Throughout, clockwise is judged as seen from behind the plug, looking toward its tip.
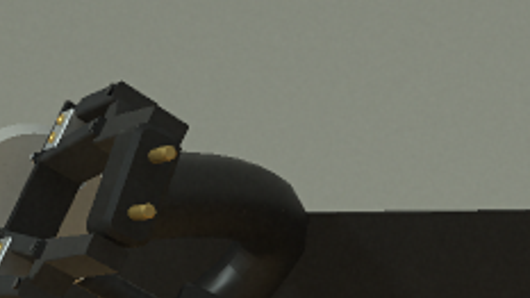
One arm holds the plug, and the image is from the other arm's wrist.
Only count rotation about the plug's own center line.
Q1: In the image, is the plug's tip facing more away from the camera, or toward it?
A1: toward
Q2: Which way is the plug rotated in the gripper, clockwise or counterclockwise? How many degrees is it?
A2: 6 degrees clockwise
